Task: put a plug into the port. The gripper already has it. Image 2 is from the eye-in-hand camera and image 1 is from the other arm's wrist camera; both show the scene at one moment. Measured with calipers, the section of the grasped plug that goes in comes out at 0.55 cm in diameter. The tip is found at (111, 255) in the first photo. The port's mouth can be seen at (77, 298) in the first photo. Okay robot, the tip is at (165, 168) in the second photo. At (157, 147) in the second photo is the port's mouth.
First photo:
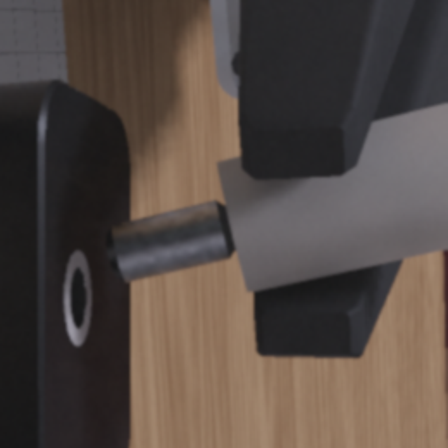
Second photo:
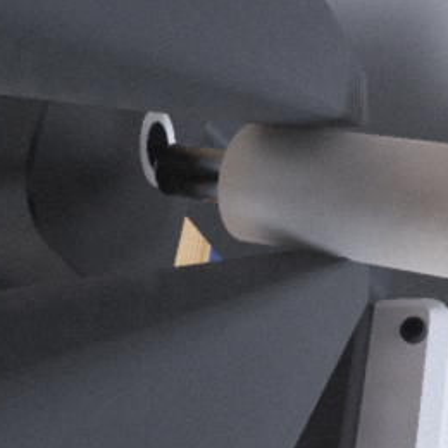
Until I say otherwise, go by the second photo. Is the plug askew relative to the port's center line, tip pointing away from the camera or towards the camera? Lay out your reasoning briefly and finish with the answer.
If it were straight, the plug would be seen about 65° from end-on
It's seen about 53° from end-on
Its tail end leans 65 - 53 = 12° towards the camera, so its tip points away from the camera
=> Away
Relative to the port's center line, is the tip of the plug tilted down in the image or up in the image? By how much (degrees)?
7° up
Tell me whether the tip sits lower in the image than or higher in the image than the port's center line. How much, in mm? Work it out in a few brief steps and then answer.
Tip at (165, 168), port at (157, 147)
Gap along the axis ≈ 2.6 mm
Pushed straight in, it lands at (143, 168)
Its miss has a component of 21.3 px down in the image
Scale that way ≈ 9.31 px/mm
Offset = 21.3 / 9.31 = 2.3 mm
=> 2.3 mm lower
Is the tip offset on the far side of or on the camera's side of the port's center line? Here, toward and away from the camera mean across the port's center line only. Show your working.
The second photo: tip at (165, 168), port at (157, 147)
The first photo: tip at (111, 255), port at (77, 298)
Let g be the gap along the axis, d the offset away from the second photo's camera, and s the offset downward in the second photo
s ≈ 2.3 mm
In the second photo it looks 0.7 mm out along the axis: 0.9 g + 0.43 d = 0.7
In the first photo it looks 3.0 mm out along the axis: 0.96 g - 0.23 d - 0.15 s = 3.0
Solving: g = 2.6 mm, d = -3.8 mm
=> Camera's side
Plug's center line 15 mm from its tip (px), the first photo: (278, 216)
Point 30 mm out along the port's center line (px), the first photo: (440, 298)
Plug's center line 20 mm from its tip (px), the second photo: (330, 192)
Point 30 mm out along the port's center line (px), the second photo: (428, 141)
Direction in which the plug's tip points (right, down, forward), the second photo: [-0.85, -0.13, 0.50]
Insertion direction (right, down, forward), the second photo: [-0.95, 0.01, 0.32]
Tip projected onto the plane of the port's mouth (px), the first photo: (83, 256)
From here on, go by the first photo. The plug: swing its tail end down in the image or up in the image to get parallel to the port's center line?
Down
